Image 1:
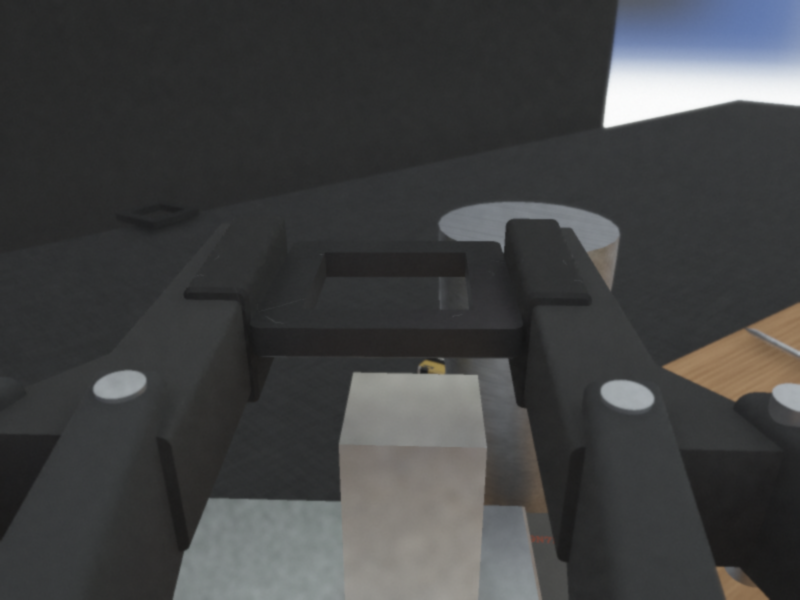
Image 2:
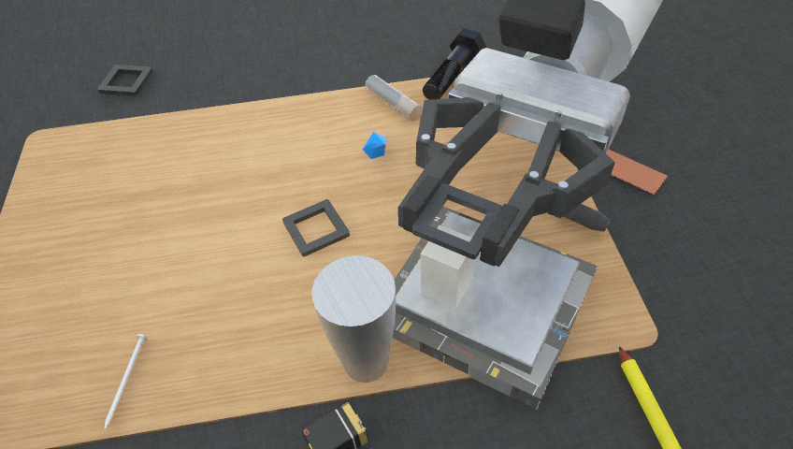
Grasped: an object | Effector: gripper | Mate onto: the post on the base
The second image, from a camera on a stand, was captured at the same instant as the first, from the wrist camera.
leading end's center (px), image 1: (392, 304)
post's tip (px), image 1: (414, 406)
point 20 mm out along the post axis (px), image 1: (415, 288)
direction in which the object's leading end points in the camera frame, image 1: [0.01, 0.92, 0.39]
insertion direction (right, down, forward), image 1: [0.00, 0.92, 0.39]
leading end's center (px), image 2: (457, 222)
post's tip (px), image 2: (448, 246)
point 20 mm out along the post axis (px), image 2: (449, 221)
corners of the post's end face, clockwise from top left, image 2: (439, 224), (476, 239), (458, 269), (420, 253)
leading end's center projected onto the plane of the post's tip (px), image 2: (456, 245)
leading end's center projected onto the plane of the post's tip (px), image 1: (392, 414)
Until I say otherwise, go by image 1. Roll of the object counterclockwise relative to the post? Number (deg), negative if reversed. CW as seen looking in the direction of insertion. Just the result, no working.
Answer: 0
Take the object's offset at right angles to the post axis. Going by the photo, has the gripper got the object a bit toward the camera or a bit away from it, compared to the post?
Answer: A bit toward the camera, 2 mm.
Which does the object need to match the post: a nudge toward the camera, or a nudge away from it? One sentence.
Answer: It needs a nudge away from the camera.
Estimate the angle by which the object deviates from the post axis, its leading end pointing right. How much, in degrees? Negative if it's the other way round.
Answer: 1
